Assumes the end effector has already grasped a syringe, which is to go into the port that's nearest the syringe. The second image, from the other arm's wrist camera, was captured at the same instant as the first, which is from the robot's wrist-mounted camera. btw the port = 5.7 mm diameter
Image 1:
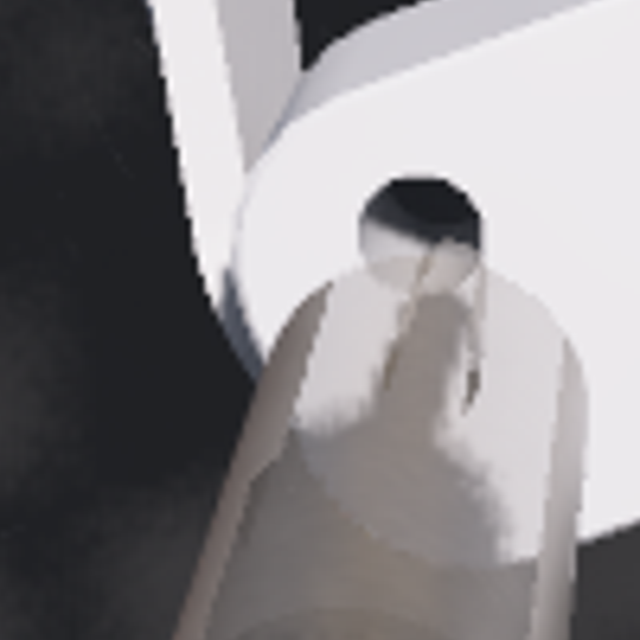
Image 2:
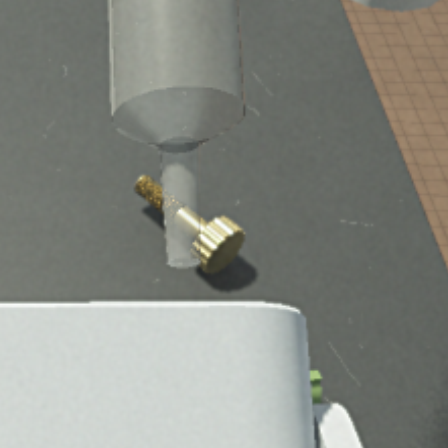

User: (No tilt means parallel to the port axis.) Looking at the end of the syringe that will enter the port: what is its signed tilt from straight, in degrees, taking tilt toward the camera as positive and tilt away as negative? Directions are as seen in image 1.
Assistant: 4°
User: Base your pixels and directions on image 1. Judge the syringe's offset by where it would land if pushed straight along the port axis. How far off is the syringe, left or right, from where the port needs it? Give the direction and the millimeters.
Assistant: 1.8 mm right
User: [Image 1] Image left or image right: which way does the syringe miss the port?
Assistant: Image right
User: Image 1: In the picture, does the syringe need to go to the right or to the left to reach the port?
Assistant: It needs to go to the left.
